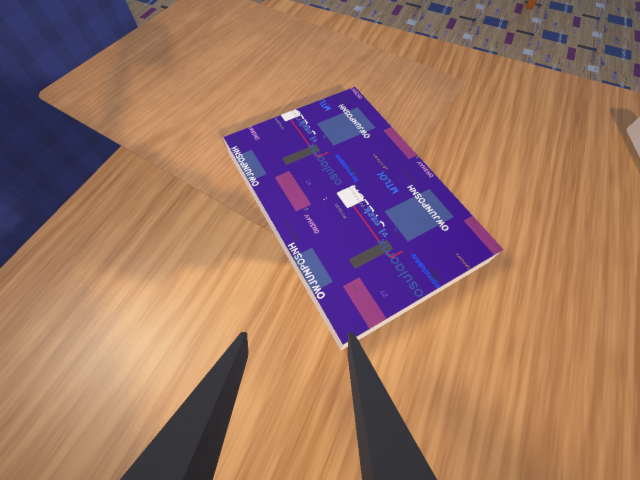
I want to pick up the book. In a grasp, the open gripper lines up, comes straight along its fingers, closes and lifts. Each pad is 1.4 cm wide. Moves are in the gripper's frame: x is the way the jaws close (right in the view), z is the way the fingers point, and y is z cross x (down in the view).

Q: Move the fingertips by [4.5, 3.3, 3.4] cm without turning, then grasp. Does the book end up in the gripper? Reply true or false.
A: false

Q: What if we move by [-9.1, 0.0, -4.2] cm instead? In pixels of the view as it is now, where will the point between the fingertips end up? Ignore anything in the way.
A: [42, 411]

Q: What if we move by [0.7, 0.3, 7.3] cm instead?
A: [313, 284]

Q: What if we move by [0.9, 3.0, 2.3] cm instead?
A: [316, 363]

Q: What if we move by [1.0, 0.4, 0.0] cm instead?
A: [317, 350]
